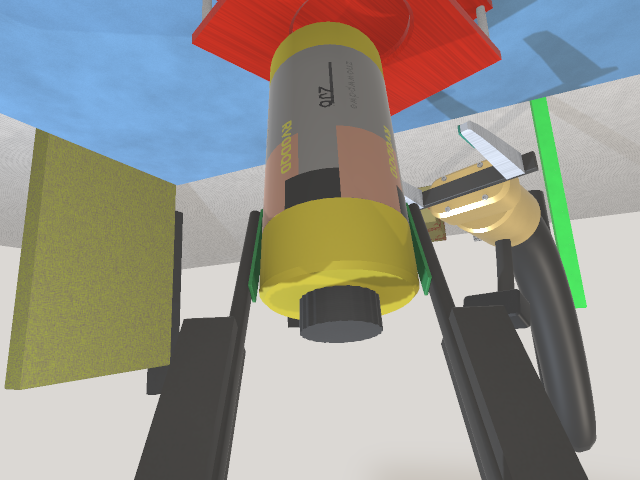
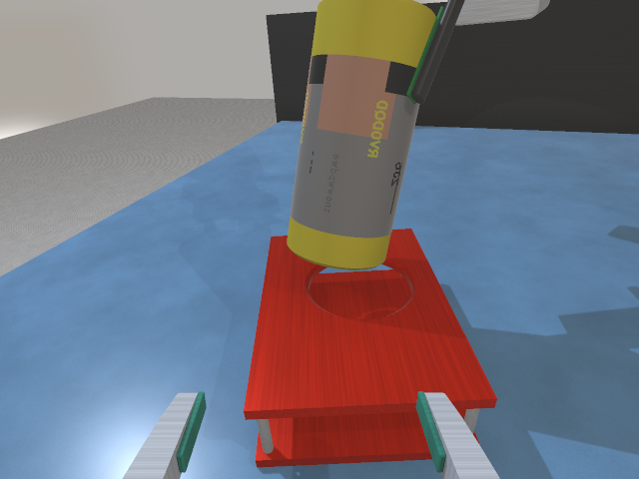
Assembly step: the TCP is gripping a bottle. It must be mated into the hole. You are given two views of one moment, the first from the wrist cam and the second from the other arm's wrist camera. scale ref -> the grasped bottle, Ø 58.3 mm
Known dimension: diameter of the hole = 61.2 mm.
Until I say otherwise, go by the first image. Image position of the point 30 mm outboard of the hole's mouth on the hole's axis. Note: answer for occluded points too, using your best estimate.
(354, 87)
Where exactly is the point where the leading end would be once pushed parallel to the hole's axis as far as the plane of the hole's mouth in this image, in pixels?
(324, 44)
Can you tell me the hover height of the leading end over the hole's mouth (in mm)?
18.1 mm
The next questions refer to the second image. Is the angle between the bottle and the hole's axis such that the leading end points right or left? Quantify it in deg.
left, 10°
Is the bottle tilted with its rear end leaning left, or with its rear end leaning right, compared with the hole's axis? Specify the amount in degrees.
right, 10°
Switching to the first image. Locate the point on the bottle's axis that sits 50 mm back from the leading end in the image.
(330, 145)
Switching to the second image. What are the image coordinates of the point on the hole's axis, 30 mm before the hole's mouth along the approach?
(359, 238)
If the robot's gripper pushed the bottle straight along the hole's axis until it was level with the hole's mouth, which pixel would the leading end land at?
(336, 276)
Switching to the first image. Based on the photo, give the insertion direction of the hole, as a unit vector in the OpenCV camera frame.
[-0.05, -0.98, 0.21]
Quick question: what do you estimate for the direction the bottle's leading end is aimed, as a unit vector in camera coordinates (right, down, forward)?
[-0.03, -0.87, 0.49]
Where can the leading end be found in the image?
(325, 74)
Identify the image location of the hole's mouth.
(350, 36)
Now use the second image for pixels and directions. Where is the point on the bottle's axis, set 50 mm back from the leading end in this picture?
(350, 166)
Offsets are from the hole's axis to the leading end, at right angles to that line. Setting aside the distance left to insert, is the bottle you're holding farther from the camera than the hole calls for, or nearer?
Farther
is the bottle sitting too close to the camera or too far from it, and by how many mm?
too far from the camera, 5.3 mm
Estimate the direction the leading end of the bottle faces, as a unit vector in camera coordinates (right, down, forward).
[-0.14, 0.94, 0.30]
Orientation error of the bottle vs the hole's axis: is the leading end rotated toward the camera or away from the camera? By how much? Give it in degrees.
toward, 13°
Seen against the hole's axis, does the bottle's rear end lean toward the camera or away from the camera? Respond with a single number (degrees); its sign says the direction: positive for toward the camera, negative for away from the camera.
-13
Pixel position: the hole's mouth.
(359, 281)
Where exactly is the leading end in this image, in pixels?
(335, 251)
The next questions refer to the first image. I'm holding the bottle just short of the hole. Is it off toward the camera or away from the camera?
It's off away from the camera.
